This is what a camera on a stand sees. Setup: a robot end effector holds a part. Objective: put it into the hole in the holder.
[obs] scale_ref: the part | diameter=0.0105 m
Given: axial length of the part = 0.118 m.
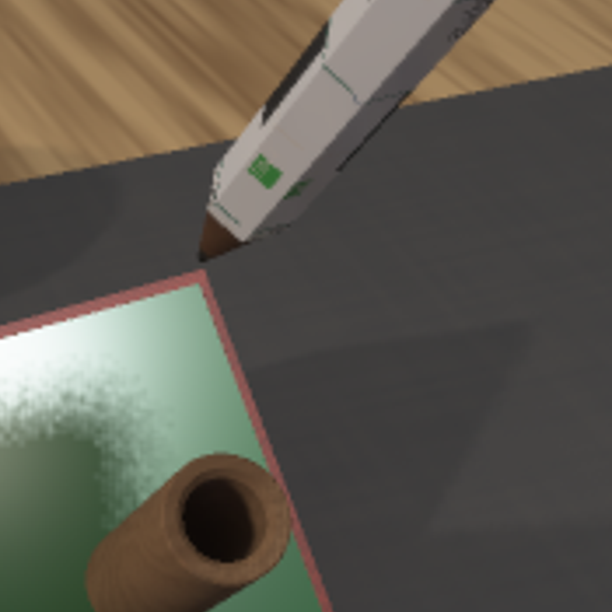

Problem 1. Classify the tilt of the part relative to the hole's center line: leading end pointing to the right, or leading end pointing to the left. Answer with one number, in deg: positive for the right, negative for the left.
-0.7
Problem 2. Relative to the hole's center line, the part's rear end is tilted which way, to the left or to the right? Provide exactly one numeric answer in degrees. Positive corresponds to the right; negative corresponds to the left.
0.7
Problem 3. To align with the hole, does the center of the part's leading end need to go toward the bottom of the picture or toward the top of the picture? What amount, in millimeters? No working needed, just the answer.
down, 28.6 mm
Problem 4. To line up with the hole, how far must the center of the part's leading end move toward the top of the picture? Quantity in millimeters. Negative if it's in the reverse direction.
-28.6
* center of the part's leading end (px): (201, 258)
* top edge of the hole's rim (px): (225, 475)
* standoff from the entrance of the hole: 14.8 mm
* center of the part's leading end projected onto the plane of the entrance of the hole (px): (168, 299)
